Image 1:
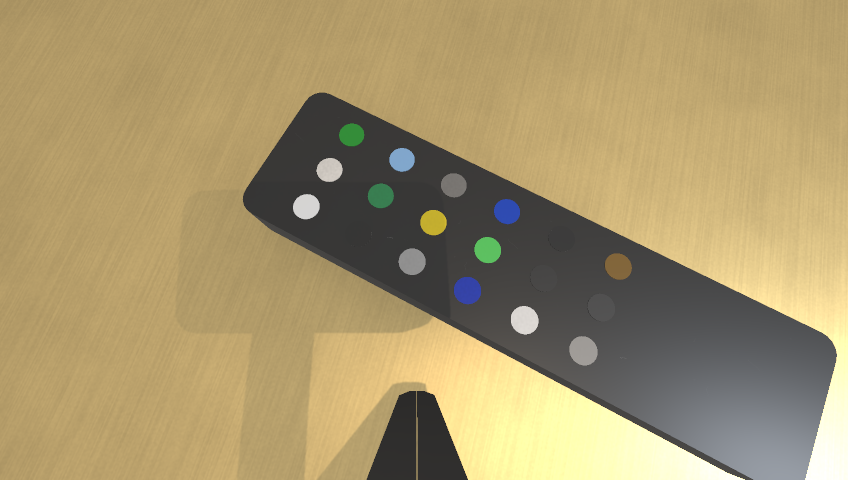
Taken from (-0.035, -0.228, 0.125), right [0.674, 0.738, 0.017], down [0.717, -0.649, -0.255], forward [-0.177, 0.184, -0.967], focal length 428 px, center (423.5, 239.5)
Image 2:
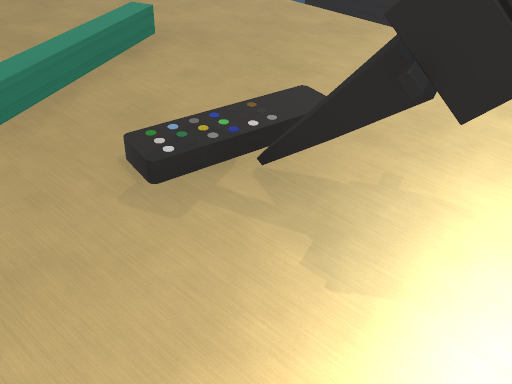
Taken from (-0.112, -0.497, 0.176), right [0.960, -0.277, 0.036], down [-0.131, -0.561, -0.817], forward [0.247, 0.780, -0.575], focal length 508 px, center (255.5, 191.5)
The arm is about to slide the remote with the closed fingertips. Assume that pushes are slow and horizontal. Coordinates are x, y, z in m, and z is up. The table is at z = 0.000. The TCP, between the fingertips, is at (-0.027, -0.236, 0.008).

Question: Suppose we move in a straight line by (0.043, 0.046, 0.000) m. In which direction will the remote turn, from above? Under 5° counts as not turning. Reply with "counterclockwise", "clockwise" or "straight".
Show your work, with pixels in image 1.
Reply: The push goes from (416, 396) to (657, 398).
In image 1, it goes mostly right.
The center of mass is at (521, 276).
The push's line passes below the center of mass.
Pushing right, below the center of mass, turns it counterclockwise.
Answer: counterclockwise
